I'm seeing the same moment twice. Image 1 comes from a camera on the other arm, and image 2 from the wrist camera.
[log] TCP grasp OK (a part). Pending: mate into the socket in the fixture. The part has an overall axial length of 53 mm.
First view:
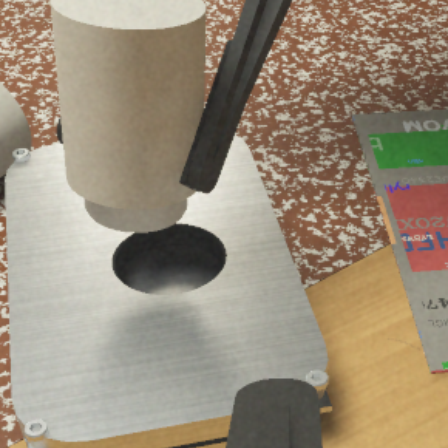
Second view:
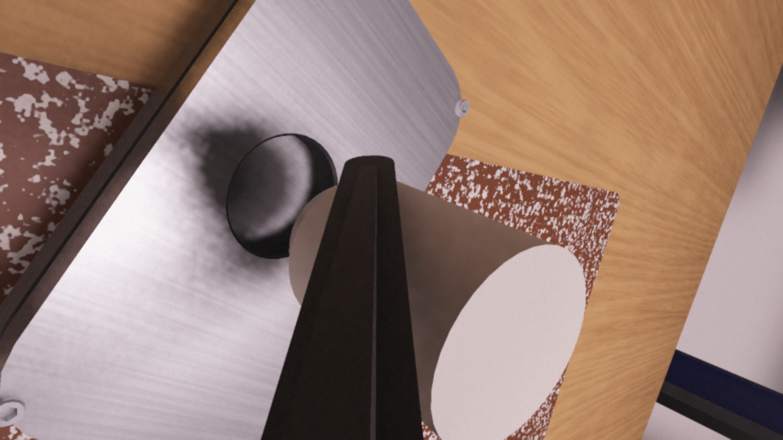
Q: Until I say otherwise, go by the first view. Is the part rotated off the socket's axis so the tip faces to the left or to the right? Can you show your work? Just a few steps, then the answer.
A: Tip at (136, 207)
50 mm back along its center line: (129, 18)
If it were straight, that would be at (108, 26)
The difference has a component of 22.4 px to the right
At about 4.39 px/mm, that's 22.4 / 4.39 = 5.1 mm
Its rear end leans asin(5.1 / 50) = 6° that way, so its tip points to the left
Answer: Left

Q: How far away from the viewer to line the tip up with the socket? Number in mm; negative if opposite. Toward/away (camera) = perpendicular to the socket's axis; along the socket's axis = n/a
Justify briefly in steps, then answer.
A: The first view: tip at (136, 207), socket at (169, 257)
The second view: tip at (339, 237), socket at (287, 198)
Let g be the gap along the axis, d the offset away from the first view's camera, and s the offset to the right in the first view
s ≈ -6.9 mm
In the first view it looks 14.2 mm out along the axis: 0.79 g + 0.62 d + 0.01 s = 14.2
In the second view it looks 3.5 mm across the axis (down is positive): 0.98 d - 0.2 s = 3.5
Solving: g = 16.4 mm, d = 2.2 mm
Answer: -2.2

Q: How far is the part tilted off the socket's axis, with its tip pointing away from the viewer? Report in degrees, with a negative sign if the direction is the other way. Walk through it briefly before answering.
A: Tip at (136, 207)
50 mm back along its center line: (129, 18)
If it were straight, that would be at (108, 26)
The difference has a component of 8.2 px away from the viewer
At about 1.89 px/mm, that's 8.2 / 1.89 = 4.3 mm
Its rear end leans asin(4.3 / 50) = 5° that way, so its tip points toward the viewer
Answer: -5
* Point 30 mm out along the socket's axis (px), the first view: (157, 165)
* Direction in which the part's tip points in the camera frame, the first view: [-0.09, 0.77, 0.64]
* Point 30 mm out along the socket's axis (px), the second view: (366, 234)
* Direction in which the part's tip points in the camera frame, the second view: [-0.59, -0.30, 0.75]
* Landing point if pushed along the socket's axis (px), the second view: (299, 218)
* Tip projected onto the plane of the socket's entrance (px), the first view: (144, 255)

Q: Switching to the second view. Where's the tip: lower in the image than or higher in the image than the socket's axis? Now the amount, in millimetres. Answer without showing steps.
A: Lower, 3.3 mm
